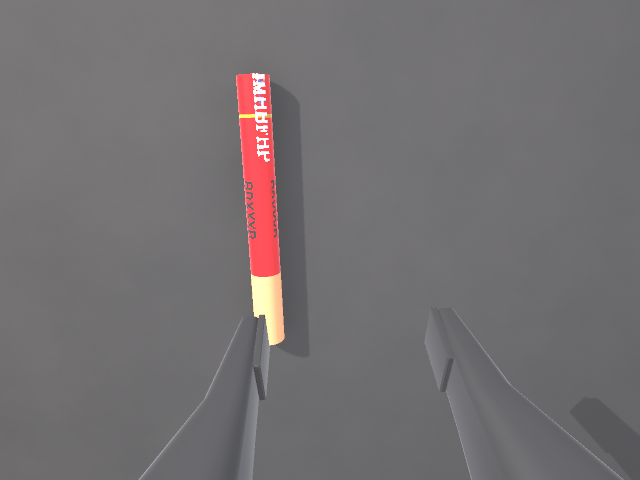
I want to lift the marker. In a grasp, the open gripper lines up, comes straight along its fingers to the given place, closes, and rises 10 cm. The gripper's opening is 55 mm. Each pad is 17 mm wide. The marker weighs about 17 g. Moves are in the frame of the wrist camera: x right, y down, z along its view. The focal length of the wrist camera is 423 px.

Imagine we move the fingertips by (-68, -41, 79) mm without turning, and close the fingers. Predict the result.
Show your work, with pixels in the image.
Open fingertips: (158, 222) and (262, 218)
Their height above the table: 5 mm
Way in: a finger hits the marker at (262, 247).
Answer: A finger hits the marker on the way in.

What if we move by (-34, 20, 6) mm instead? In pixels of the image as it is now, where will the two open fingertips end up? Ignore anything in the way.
(175, 384) and (328, 377)

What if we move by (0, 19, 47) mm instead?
(280, 351) and (400, 345)

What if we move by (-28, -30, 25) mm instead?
(206, 242) and (343, 237)

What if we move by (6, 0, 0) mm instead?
(285, 331) and (444, 324)

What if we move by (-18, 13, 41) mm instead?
(239, 339) and (363, 334)

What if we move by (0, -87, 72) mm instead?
(284, 131) and (391, 127)

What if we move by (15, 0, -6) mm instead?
(310, 335) and (476, 328)

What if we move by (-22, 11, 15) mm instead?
(215, 352) and (360, 345)
